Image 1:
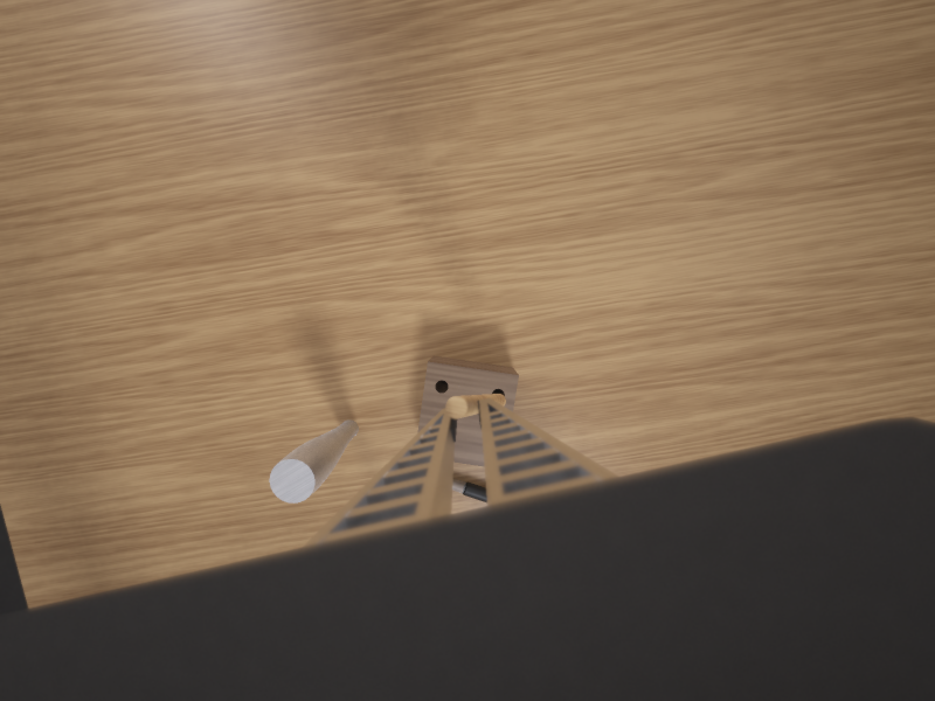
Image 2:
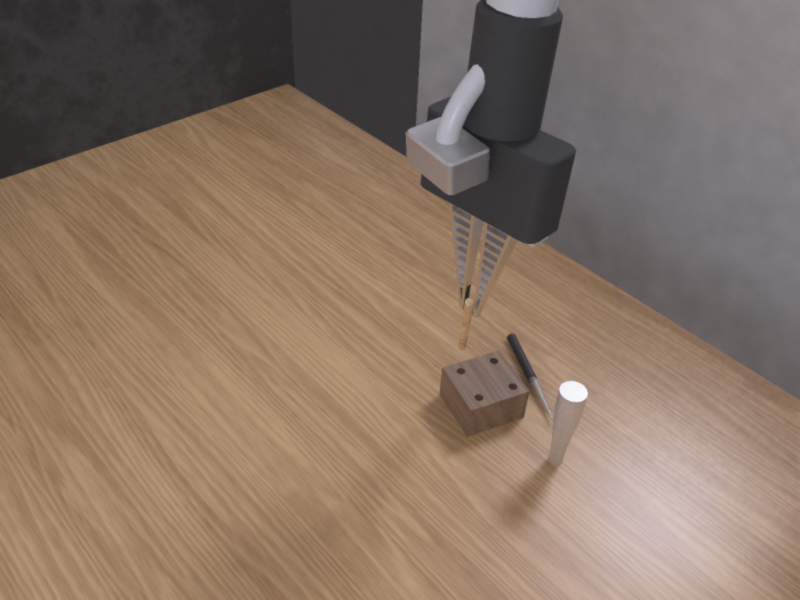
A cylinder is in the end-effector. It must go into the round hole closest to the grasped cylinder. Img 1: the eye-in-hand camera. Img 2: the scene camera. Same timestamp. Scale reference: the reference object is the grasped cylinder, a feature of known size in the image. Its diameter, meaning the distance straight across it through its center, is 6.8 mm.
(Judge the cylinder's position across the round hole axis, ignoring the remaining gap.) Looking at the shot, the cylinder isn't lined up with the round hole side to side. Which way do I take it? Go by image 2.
Right

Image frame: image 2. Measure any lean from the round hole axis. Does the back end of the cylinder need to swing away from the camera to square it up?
Yes

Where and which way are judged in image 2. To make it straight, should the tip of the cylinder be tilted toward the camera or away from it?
The tip should be tilted 18° toward the camera.

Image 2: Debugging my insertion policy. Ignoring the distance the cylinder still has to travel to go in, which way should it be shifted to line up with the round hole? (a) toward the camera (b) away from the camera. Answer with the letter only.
b

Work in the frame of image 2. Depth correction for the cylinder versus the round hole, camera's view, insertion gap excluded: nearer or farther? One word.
farther
